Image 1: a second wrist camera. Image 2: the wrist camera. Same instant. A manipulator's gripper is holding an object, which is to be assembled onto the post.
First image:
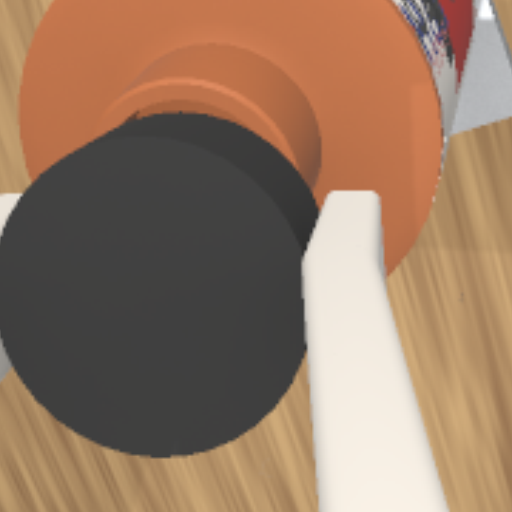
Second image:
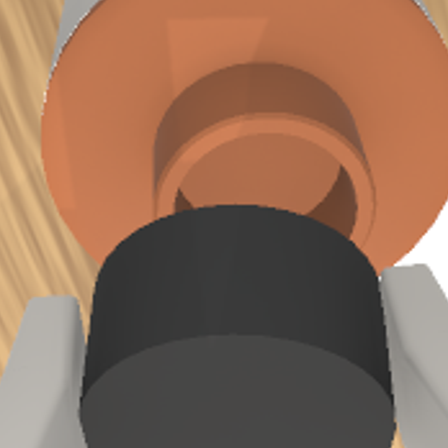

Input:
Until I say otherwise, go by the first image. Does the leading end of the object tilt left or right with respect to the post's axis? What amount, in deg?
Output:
5 deg left

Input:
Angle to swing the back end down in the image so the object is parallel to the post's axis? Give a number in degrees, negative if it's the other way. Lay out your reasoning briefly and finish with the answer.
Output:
Leading end at (184, 258)
20 mm back along its center line: (150, 298)
If it were straight, that would be at (141, 331)
The difference has a component of 31.4 px up in the image
At about 7.68 px/mm, that's 31.4 / 7.68 = 4.1 mm
Its back end leans asin(4.1 / 20) = 12° that way, so its leading end points down in the image
=> +12
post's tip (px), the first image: (188, 189)
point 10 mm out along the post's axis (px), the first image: (170, 216)
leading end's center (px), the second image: (237, 305)
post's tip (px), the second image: (265, 213)
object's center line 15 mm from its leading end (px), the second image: (237, 392)
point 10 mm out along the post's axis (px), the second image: (271, 249)
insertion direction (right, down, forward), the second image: [-0.11, -0.33, 0.94]
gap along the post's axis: 23.0 mm
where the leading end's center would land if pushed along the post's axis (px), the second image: (228, 215)
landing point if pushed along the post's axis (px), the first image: (225, 190)

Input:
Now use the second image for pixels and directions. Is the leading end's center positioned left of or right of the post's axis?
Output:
left

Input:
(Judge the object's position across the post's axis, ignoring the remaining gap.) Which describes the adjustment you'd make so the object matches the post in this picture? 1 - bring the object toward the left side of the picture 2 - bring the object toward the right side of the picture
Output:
2

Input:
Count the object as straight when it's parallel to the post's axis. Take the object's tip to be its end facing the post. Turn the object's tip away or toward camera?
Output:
away

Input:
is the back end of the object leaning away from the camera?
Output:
yes
